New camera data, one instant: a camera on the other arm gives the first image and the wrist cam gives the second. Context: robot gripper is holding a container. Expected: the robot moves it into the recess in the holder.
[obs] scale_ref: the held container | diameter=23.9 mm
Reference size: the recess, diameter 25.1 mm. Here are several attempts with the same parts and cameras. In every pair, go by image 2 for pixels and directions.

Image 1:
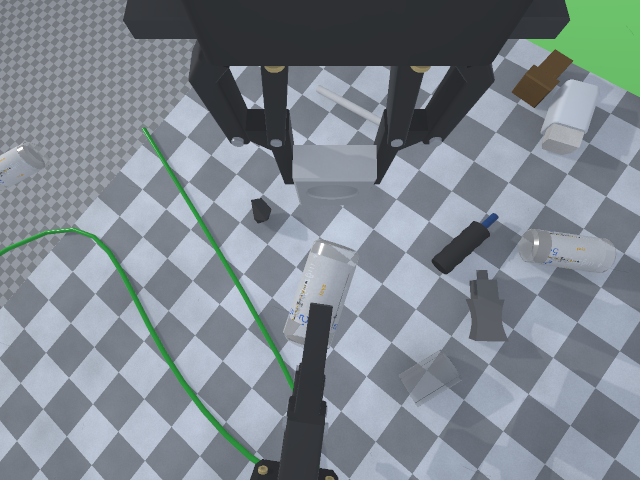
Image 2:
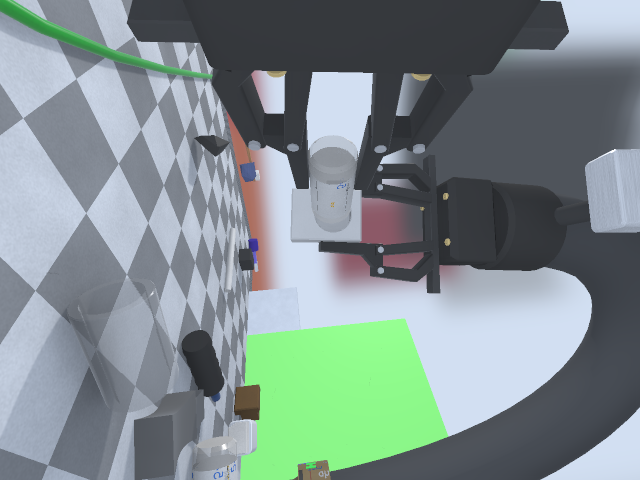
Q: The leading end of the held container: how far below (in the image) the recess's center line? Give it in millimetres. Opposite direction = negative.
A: 2

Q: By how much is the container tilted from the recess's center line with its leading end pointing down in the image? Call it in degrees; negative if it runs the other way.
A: 19

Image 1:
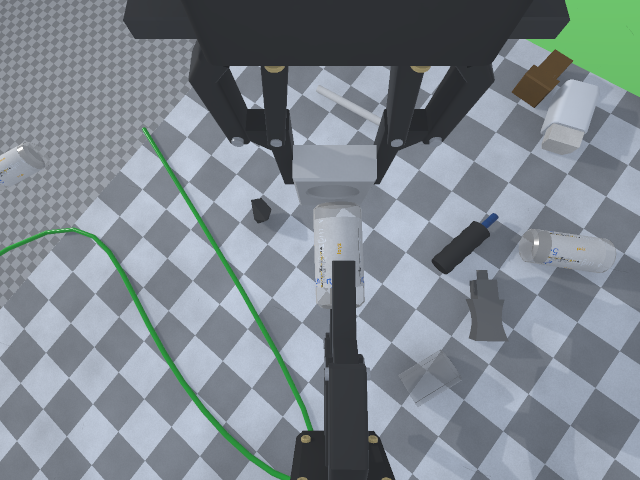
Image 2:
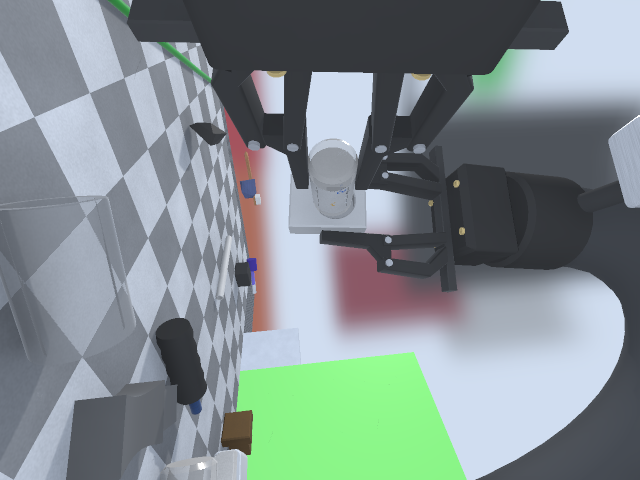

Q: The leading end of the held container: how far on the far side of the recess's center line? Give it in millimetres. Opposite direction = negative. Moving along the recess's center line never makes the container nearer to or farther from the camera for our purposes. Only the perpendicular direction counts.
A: -3

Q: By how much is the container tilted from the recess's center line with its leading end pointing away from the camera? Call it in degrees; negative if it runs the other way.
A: 2

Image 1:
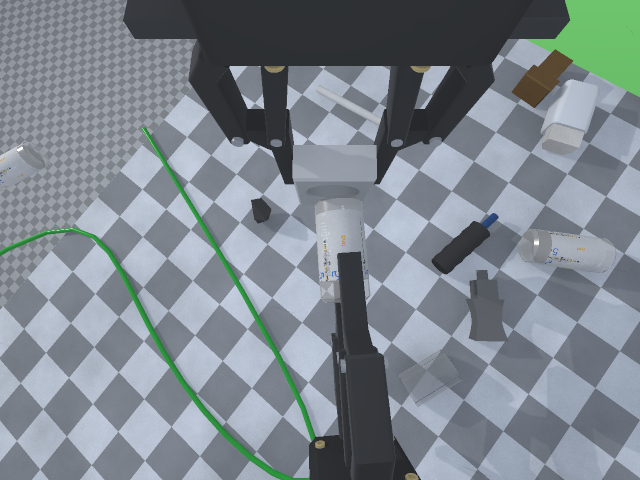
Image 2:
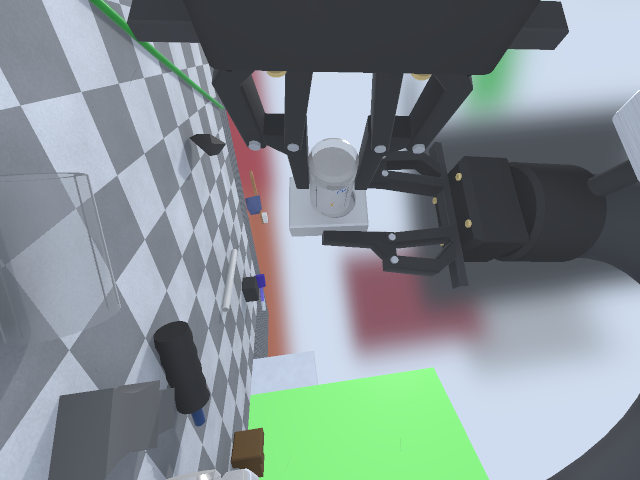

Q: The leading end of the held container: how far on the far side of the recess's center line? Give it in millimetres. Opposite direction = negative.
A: -3

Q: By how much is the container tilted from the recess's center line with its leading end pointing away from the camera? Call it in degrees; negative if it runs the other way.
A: 4

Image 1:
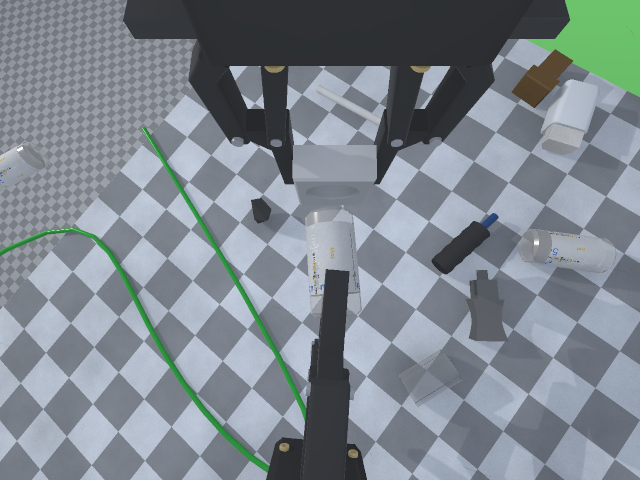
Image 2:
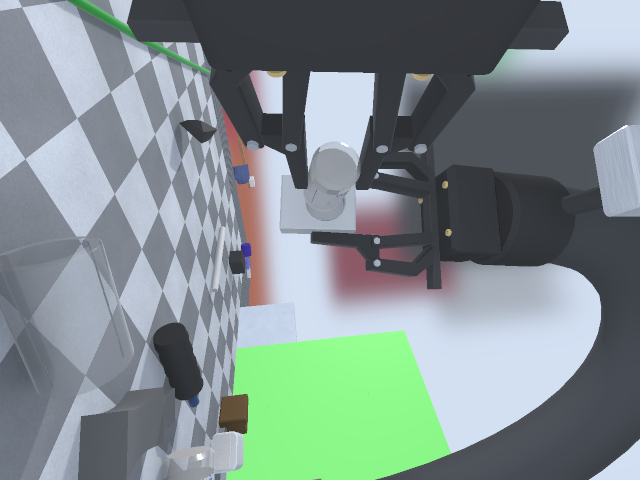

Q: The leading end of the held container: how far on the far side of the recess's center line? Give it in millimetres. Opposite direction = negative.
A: 2

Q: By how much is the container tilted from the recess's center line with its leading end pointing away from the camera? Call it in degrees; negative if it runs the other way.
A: 3
